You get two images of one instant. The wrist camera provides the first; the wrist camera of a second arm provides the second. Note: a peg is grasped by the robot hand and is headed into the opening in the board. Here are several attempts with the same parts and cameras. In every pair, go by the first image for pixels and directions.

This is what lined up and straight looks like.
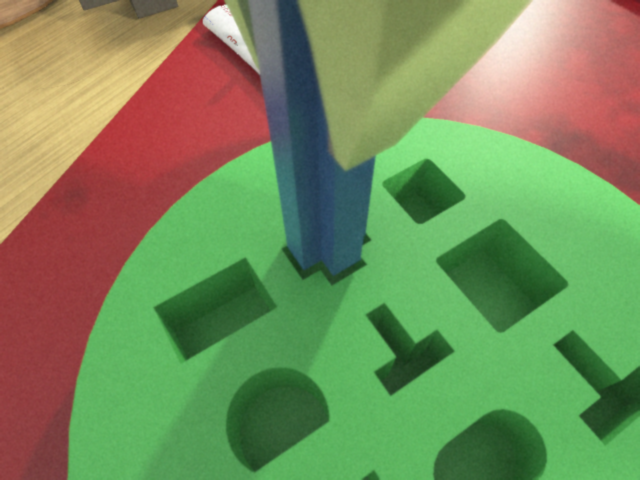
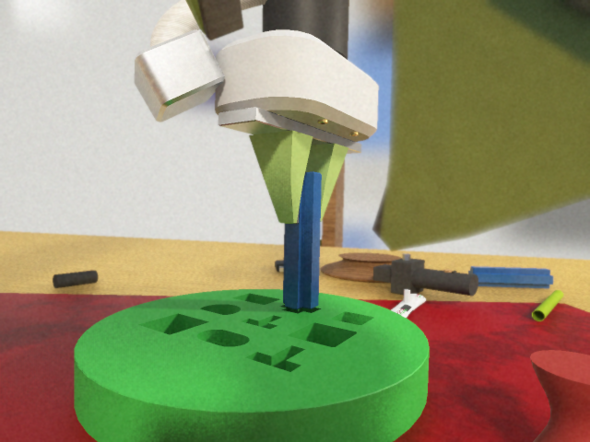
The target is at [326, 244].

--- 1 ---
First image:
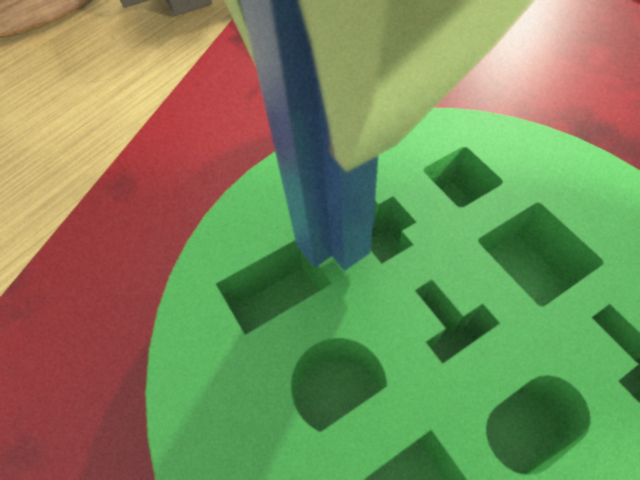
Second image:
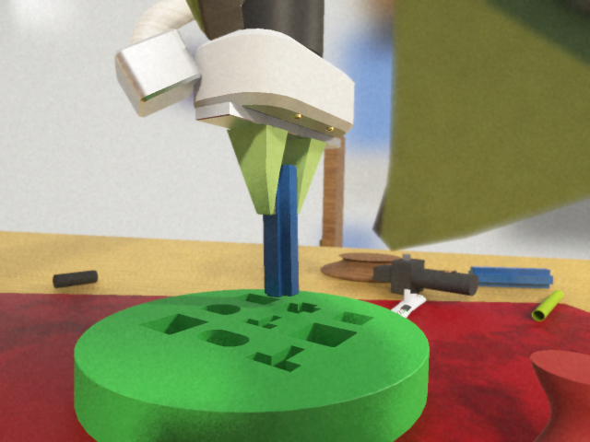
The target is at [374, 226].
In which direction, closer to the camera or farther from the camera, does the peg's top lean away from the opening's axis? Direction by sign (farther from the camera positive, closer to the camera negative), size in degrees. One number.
-2
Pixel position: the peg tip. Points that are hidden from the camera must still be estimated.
[335, 238]
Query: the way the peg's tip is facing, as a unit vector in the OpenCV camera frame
[0.06, 0.49, 0.87]

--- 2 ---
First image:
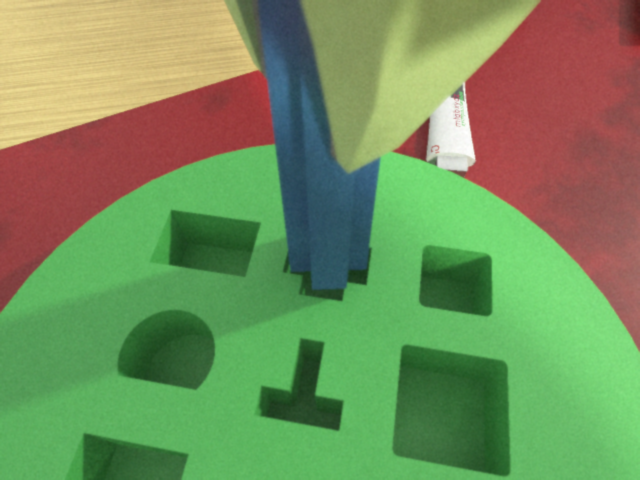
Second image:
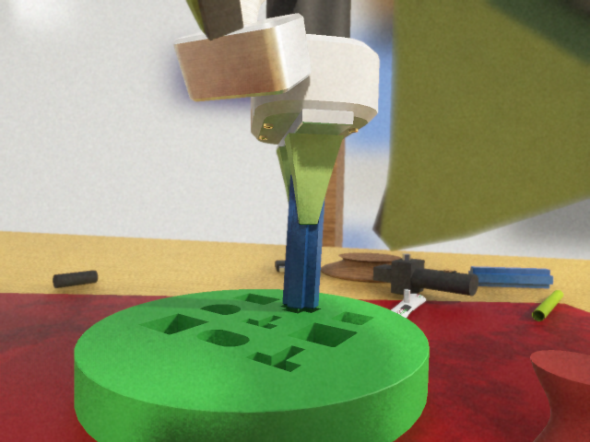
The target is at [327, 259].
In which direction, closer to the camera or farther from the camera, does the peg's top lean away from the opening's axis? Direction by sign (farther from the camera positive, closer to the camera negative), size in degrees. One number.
5
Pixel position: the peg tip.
[327, 258]
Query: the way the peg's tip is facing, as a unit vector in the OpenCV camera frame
[0.01, 0.58, 0.81]

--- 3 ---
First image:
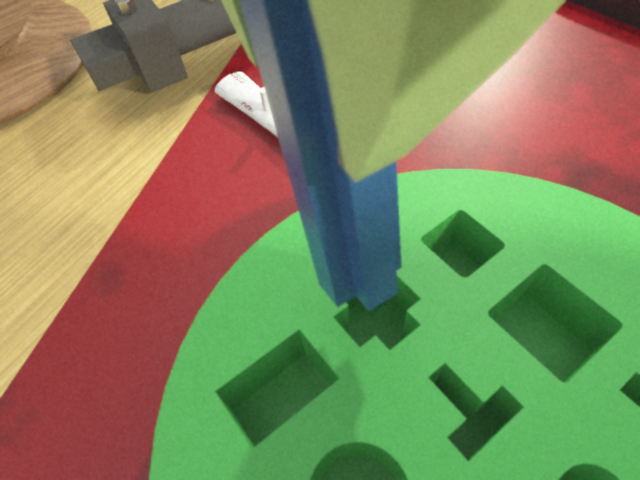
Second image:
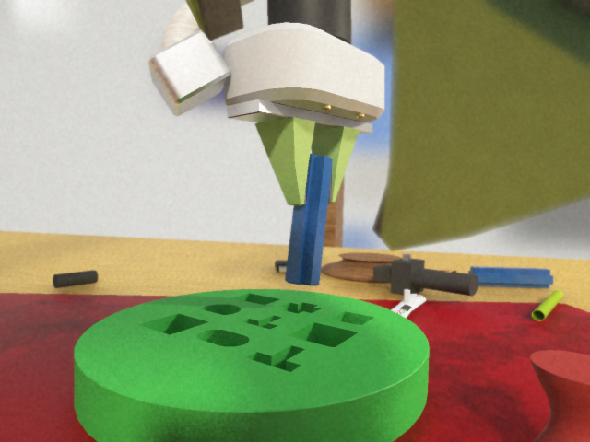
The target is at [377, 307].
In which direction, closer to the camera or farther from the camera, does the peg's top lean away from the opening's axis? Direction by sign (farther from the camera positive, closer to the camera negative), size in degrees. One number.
7
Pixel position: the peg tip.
[360, 278]
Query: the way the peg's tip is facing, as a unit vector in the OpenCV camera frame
[0.16, 0.66, 0.74]
